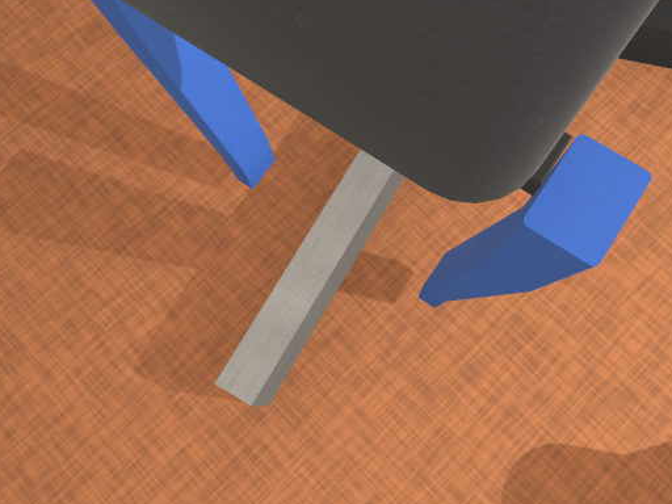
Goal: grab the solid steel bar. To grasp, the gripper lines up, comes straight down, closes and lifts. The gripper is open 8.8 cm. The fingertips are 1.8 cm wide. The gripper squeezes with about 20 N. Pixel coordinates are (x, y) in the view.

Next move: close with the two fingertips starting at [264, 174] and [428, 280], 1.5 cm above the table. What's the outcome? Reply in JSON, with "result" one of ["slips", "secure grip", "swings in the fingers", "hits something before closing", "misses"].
{"result": "secure grip"}
